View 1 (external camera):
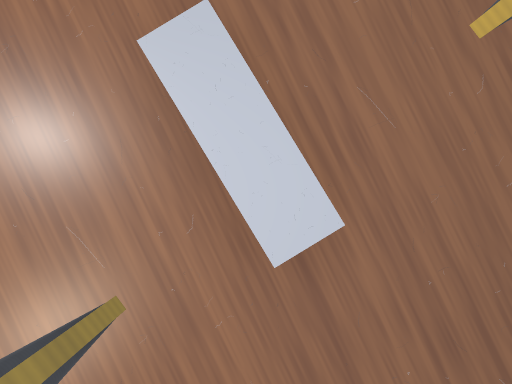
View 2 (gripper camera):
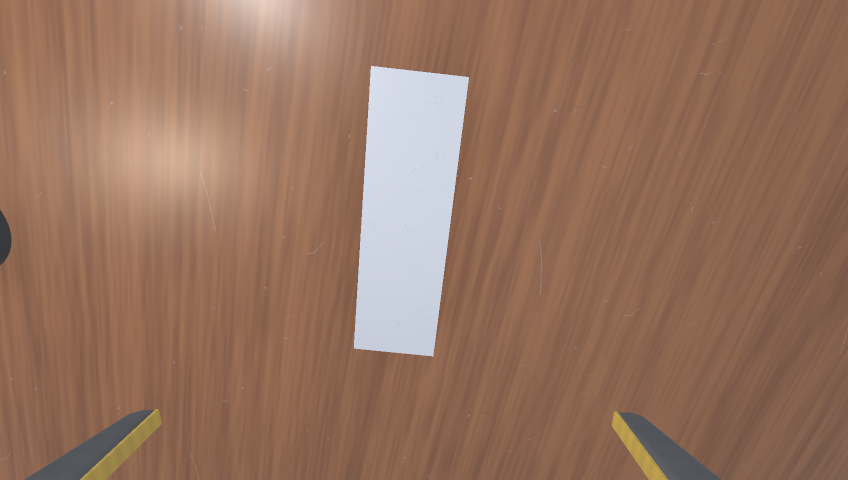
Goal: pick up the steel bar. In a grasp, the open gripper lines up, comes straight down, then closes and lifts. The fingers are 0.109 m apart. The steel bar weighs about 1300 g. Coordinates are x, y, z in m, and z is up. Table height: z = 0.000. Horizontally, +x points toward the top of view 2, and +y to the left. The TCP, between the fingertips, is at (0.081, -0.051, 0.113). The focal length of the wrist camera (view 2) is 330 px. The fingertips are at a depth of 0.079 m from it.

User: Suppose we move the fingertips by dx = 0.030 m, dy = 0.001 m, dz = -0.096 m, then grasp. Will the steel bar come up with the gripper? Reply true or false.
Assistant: true
